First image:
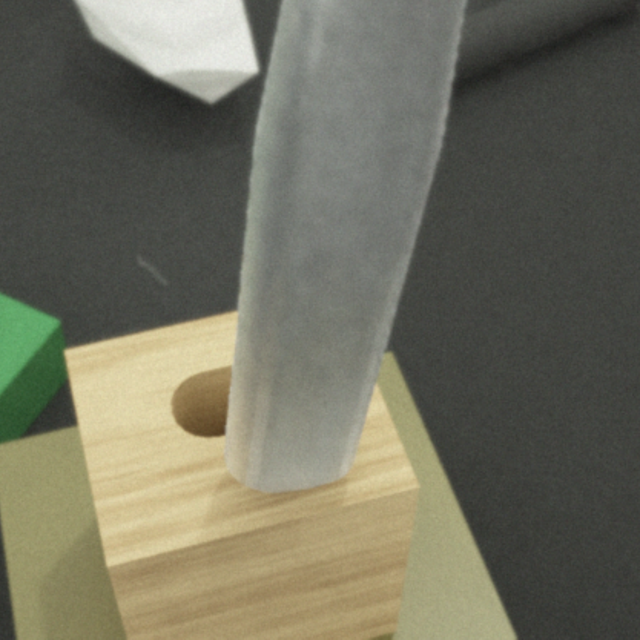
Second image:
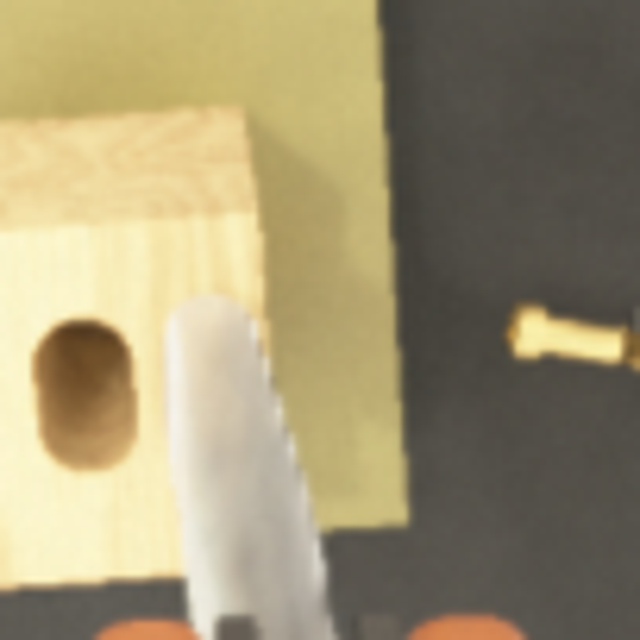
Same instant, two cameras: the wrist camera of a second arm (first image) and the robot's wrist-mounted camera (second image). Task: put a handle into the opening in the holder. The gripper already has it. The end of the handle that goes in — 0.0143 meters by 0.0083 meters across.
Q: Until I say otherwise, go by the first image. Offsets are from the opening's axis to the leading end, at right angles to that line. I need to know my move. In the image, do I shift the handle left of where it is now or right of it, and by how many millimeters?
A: Left of it, 5.4 mm
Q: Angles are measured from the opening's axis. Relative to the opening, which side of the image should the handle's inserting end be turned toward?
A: Right
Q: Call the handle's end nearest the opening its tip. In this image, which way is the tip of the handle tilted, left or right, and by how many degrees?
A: Left, 6 degrees
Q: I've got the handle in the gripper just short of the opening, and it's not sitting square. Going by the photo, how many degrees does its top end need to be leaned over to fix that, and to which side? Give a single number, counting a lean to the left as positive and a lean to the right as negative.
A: 6°
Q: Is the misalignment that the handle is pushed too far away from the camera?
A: No
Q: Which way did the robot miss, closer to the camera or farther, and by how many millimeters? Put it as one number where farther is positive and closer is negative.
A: -10.4 mm
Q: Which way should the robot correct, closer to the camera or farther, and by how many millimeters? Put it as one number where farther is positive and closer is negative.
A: +10.4 mm
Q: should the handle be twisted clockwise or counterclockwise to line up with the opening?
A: counterclockwise
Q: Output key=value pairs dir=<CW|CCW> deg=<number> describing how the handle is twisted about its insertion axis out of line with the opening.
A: dir=CW deg=5
